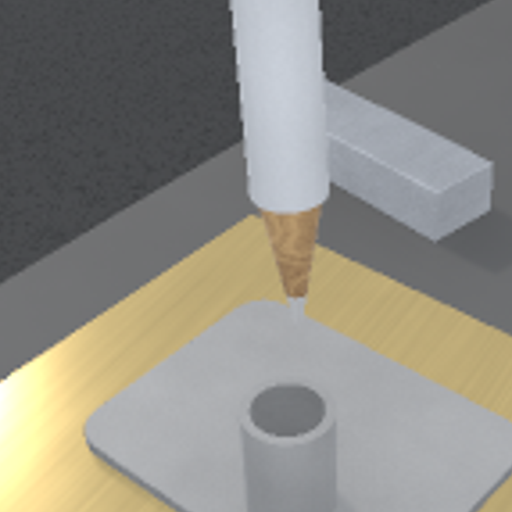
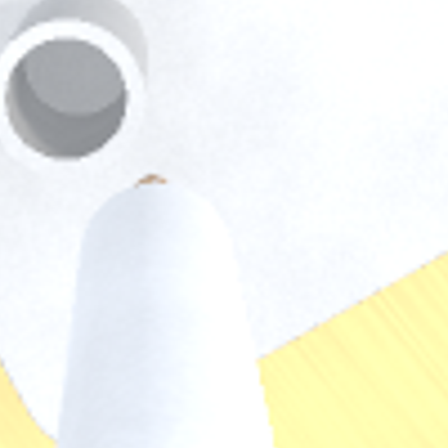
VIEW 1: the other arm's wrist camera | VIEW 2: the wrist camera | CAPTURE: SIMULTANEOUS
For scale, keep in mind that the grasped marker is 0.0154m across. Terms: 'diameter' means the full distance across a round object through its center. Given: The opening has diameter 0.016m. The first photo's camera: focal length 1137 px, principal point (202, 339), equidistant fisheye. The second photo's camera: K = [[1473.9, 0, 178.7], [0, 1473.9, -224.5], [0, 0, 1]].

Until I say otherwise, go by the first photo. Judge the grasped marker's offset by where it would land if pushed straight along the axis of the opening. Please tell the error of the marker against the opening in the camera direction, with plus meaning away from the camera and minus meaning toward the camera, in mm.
+13 mm
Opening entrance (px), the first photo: (287, 409)
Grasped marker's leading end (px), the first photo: (298, 321)
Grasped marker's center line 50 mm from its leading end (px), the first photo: (283, 109)
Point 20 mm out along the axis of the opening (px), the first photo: (284, 336)
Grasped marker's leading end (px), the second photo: (151, 177)
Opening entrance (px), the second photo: (66, 98)
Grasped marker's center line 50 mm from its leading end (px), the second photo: (158, 322)
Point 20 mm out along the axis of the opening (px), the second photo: (54, 135)
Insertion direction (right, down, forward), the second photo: [-0.01, 0.00, 1.00]
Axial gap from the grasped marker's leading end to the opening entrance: 1.3 cm
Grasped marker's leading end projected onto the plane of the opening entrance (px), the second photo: (153, 150)
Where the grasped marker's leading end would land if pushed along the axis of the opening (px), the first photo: (299, 368)
